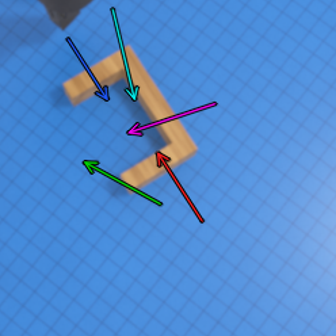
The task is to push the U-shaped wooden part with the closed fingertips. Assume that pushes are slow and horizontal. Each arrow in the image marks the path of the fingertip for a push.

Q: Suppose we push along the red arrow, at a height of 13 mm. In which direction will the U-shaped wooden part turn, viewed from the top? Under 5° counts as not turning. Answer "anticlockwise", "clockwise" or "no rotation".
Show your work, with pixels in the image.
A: The push goes from [202, 221] to [158, 153].
In the image, it goes mostly up.
The center of mass is at [138, 114].
The push's line passes through the center of mass.
Pushing up, through the center of mass, slides it with almost no turn.
Answer: no rotation
